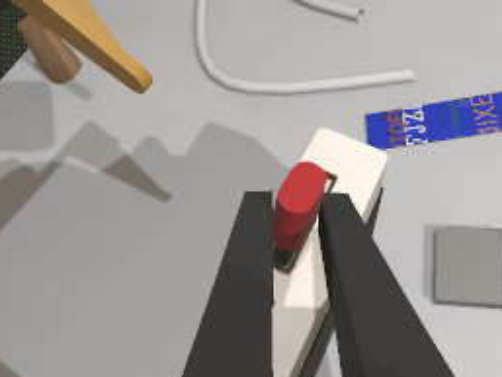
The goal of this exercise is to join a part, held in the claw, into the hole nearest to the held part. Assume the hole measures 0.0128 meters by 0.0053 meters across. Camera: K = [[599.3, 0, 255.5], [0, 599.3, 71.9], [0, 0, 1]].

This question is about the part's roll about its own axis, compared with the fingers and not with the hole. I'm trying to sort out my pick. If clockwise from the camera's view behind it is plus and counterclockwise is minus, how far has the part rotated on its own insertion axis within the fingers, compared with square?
29°

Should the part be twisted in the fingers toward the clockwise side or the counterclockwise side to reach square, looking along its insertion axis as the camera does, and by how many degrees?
the counterclockwise side, 29 degrees

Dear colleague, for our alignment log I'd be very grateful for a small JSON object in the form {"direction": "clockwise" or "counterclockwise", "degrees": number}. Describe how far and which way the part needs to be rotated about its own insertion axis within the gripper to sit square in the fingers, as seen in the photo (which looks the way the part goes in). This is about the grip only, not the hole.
{"direction": "counterclockwise", "degrees": 29}

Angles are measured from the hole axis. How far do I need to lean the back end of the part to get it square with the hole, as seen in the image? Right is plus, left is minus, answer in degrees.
-6°

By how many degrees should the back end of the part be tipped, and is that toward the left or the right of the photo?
6°, toward the left.

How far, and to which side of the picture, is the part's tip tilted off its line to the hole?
6° to the left
